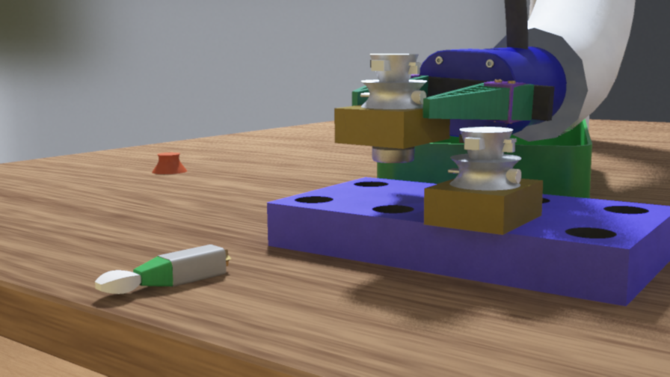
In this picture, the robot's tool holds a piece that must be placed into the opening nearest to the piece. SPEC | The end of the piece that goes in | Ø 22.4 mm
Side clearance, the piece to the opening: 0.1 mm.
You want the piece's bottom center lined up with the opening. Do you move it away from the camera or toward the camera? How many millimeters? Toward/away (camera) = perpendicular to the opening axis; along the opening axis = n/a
Unclear from this view: somewhere between 9 mm toward and 2 mm away. A closer look or another angle would help.

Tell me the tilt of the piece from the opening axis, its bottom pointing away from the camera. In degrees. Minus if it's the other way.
0

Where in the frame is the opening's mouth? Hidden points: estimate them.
(392, 209)

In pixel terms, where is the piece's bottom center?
(393, 160)

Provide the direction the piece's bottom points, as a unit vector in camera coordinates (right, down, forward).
[0.00, 0.98, 0.18]

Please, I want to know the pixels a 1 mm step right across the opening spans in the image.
1.9

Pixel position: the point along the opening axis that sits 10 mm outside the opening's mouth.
(392, 190)

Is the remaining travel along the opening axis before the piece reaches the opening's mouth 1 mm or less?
no

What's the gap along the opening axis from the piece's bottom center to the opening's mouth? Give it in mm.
26 mm

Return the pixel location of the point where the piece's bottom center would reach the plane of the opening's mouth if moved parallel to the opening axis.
(393, 209)

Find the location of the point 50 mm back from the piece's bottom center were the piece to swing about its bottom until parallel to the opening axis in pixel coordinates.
(393, 64)
